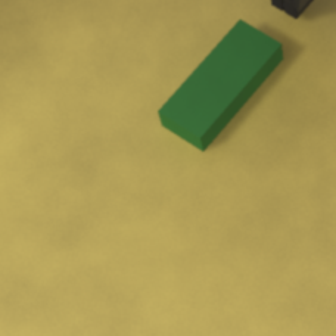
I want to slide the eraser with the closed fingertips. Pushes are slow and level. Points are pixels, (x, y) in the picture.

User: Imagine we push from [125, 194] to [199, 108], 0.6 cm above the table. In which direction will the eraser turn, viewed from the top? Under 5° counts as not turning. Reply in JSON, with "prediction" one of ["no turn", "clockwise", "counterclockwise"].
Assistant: {"prediction": "no turn"}
